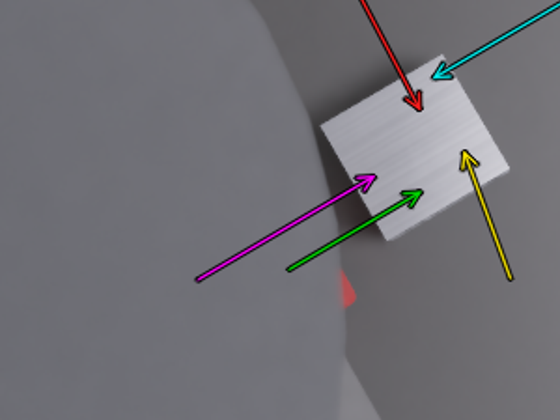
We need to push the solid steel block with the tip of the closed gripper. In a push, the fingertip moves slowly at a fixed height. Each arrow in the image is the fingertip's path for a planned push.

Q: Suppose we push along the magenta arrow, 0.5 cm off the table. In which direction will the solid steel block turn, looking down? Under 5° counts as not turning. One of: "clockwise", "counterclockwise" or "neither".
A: neither
